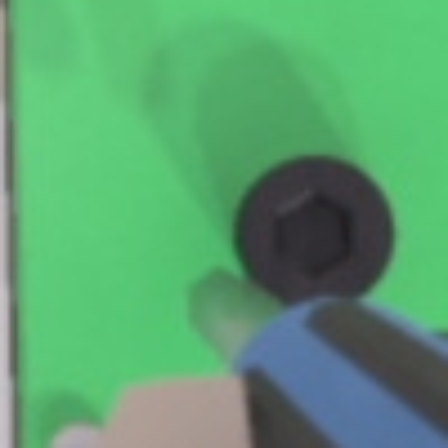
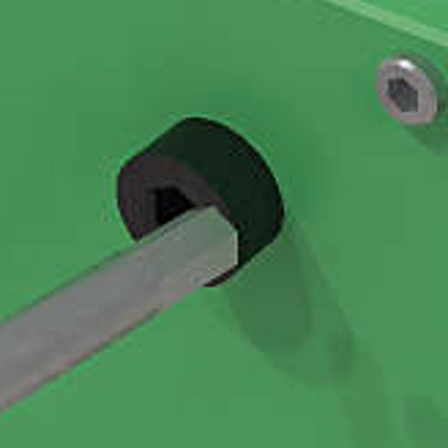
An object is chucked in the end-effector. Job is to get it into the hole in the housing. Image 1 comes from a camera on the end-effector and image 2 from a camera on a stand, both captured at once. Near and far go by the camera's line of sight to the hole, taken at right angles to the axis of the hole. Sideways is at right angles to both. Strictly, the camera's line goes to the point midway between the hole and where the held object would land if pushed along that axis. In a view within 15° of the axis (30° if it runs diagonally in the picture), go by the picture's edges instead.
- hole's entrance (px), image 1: (315, 233)
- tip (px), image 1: (219, 302)
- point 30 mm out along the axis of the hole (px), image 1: (341, 229)
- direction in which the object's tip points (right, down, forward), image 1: [-0.07, -0.01, 1.00]
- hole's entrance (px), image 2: (176, 221)
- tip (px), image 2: (216, 235)
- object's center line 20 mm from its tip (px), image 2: (48, 337)
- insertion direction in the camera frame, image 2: [0.51, -0.55, 0.66]
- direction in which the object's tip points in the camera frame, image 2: [0.57, -0.45, 0.68]
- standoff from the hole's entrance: 5.3 mm
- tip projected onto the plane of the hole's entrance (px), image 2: (253, 204)
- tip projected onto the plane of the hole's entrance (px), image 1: (217, 301)

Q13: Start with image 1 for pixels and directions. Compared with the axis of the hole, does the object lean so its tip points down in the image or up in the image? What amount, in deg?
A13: up, 4.7°

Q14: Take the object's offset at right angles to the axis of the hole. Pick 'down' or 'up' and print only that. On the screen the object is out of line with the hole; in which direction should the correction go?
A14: up

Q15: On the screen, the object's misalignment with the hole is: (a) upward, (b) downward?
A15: (b) downward

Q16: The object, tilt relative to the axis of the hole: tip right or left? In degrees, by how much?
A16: left, 4.7°
